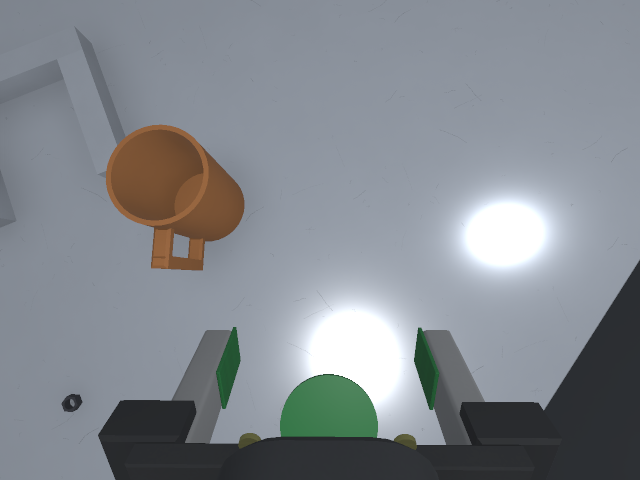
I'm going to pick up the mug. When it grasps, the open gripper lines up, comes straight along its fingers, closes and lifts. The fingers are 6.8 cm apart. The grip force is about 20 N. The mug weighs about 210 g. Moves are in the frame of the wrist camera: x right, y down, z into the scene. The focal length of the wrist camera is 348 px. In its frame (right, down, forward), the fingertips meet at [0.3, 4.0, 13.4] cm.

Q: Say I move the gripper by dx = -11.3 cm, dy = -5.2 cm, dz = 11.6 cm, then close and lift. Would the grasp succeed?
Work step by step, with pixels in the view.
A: Open fingertips: [119, 223] and [213, 223]
Their height above the table: 8.0 cm
Way in: clear.
The fingers overlap it by 2.1 cm from their tips.
Width at the pads: 4.8 cm
Once gripped, the pads press on it head-on.
Weight: about 210 g
Center of mass: [189, 202]
The pads can hold that.
Answer: Yes

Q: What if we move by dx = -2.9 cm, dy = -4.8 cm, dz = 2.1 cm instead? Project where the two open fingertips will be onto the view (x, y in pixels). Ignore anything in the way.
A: [185, 223] and [337, 222]

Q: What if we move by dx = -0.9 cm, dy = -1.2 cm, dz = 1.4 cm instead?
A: [225, 306] and [384, 306]

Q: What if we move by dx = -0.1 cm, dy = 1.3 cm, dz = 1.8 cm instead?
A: [246, 360] and [402, 360]

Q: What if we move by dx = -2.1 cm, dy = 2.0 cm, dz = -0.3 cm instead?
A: [182, 400] and [362, 401]
